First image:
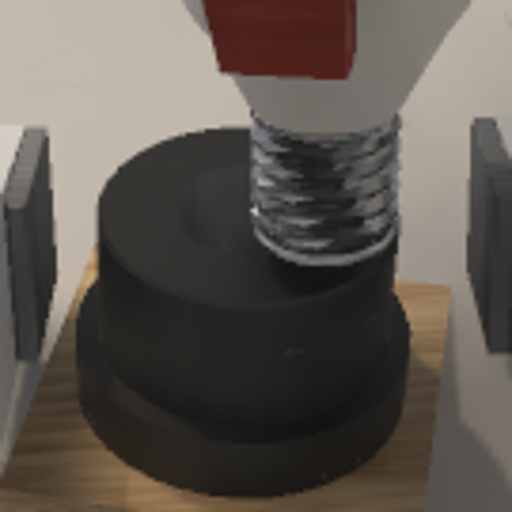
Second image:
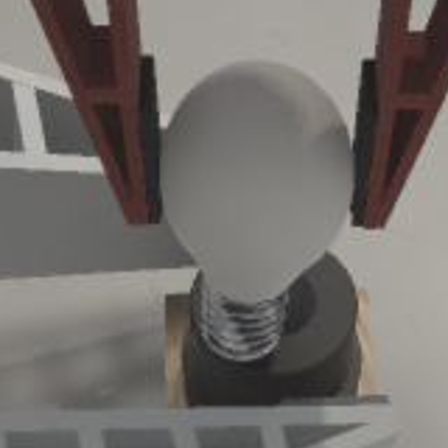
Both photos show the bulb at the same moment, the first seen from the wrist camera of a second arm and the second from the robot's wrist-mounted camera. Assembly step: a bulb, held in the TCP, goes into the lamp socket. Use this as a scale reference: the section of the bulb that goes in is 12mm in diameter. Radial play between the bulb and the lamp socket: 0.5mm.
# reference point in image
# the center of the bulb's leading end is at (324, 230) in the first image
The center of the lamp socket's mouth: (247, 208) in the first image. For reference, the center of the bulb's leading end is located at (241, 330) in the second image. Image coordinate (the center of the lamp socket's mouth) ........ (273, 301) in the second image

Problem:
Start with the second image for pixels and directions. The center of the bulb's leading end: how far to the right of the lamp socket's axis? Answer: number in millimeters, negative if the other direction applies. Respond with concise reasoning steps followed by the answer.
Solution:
Leading end at (241, 330), lamp socket at (273, 301)
Gap along the axis ≈ 2.7 mm
Pushed straight in, it lands at (241, 342)
Its miss has a component of 31.9 px to the left
Scale that way ≈ 6.63 px/mm
Offset = 31.9 / 6.63 = 4.8 mm
Answer: -4.8

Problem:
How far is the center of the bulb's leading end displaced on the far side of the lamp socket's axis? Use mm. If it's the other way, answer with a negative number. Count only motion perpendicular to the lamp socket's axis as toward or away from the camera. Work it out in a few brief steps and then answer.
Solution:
The second image: leading end at (241, 330), lamp socket at (273, 301)
The first image: leading end at (324, 230), lamp socket at (247, 208)
Let g be the gap along the axis, d the offset away from the second image's camera, and s the offset to the right in the second image
s ≈ -4.8 mm
In the second image it looks -4.1 mm out along the axis: 0.63 g + 0.78 d + 0.02 s = -4.1
In the first image it looks 6.3 mm across the axis (right is positive): -0.98 d + 0.2 s = 6.3
Solving: g = 2.8 mm, d = -7.4 mm
Answer: -7.4

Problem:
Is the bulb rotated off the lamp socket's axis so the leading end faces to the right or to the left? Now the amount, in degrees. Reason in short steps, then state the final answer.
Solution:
Leading end at (241, 330)
30 mm back along its center line: (259, 152)
If it were straight, that would be at (239, 164)
The difference has a component of 19.4 px to the right
At about 8.39 px/mm, that's 19.4 / 8.39 = 2.3 mm
Its tail end leans asin(2.3 / 30) = 4° that way, so its leading end points to the left
Answer: 4° left

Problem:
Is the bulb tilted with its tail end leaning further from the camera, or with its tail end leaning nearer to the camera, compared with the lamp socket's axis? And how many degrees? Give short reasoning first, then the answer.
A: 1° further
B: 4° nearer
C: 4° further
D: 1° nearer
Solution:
If it were straight, the bulb would be seen about 38° from end-on
It's seen about 42° from end-on
Its tail end leans 42 - 38 = 4° further from the camera, so its leading end points nearer to the camera
Answer: C
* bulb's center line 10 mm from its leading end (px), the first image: (325, 121)
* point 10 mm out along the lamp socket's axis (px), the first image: (252, 109)
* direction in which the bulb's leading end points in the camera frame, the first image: [0.03, 0.87, 0.49]
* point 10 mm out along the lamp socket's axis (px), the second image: (275, 253)
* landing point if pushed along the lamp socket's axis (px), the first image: (322, 256)

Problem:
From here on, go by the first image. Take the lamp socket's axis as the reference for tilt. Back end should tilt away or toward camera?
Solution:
toward

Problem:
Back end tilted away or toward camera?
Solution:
away
